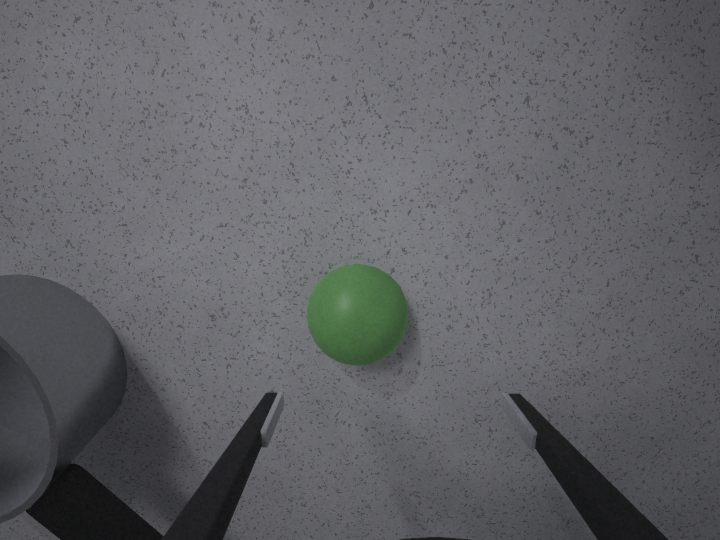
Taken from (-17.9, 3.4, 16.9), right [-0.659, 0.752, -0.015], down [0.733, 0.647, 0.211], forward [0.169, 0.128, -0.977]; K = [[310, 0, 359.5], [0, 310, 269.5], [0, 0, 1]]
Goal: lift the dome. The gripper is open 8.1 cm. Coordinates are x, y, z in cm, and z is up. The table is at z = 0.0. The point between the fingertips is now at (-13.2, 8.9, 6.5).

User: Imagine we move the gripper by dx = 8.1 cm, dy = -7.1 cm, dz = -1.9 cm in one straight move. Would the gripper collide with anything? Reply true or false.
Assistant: true

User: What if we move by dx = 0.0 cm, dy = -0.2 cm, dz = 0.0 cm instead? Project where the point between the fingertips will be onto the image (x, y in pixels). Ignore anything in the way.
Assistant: (388, 395)

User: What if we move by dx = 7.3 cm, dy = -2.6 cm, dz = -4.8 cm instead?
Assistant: (260, 404)
